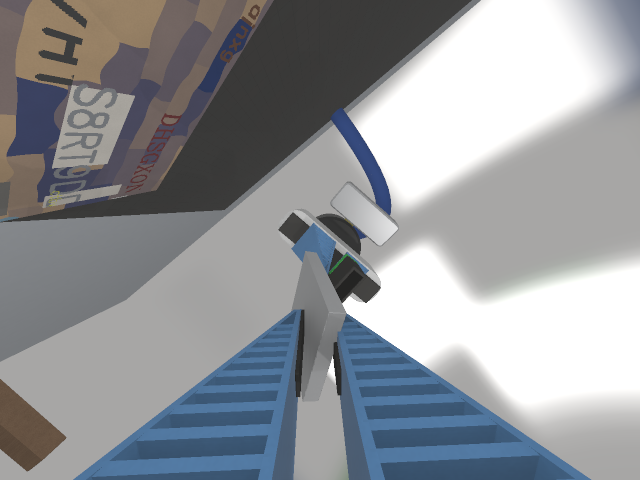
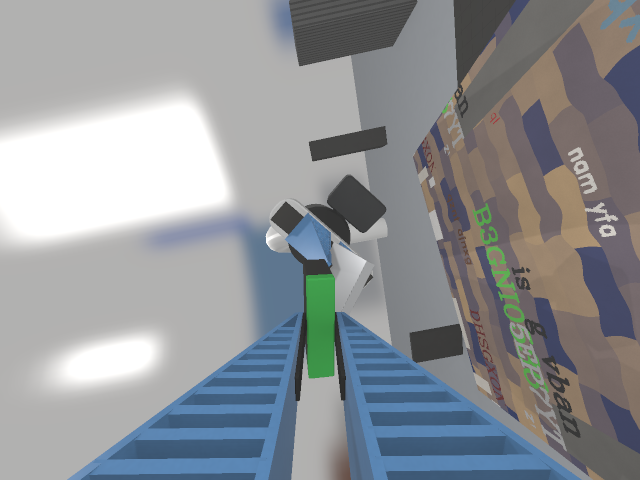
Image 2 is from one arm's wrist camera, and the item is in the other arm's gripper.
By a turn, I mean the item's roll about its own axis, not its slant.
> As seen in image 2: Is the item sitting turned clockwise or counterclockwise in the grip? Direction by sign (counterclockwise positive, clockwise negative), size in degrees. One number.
15

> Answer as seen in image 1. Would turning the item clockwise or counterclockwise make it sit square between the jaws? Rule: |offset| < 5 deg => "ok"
counterclockwise

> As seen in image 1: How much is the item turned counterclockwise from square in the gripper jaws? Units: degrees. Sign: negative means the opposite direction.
-15

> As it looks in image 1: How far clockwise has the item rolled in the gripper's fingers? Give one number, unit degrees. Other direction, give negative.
15
